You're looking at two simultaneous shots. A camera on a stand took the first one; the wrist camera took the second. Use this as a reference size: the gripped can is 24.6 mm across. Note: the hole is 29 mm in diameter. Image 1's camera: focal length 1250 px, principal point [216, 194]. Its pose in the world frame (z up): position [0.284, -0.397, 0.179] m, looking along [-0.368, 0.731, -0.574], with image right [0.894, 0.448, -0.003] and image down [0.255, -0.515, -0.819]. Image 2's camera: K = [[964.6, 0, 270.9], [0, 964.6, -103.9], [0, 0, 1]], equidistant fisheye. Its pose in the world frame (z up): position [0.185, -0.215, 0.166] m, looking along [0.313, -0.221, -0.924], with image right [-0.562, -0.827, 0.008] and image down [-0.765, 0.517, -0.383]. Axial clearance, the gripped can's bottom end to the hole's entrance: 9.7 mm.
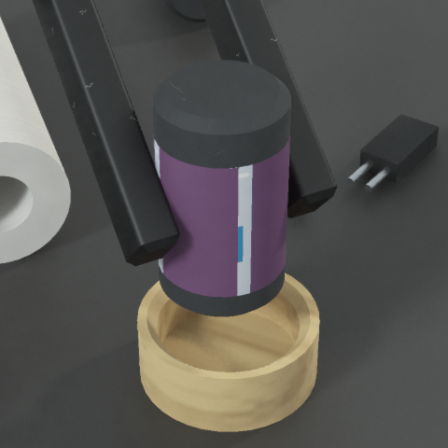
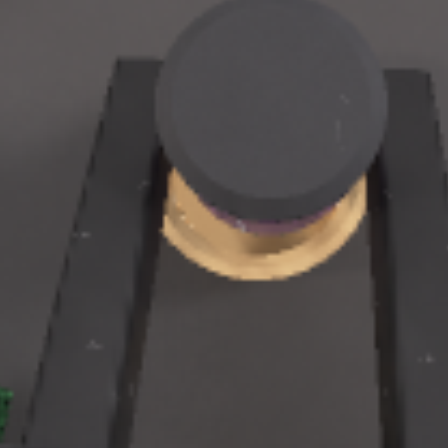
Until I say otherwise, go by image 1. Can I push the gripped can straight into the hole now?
Yes. It's lined up and straight, so slide it straight in.
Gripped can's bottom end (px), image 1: [221, 282]
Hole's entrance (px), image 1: [228, 315]
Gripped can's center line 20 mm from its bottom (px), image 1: [221, 199]
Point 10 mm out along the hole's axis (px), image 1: [228, 277]
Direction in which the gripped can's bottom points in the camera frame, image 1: [0.00, 0.82, 0.57]
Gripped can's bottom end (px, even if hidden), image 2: [269, 153]
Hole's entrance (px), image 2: [257, 164]
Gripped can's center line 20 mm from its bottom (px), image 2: [270, 133]
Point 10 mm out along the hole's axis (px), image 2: [257, 156]
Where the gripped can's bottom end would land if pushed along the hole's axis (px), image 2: [269, 161]
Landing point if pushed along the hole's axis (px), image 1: [221, 320]
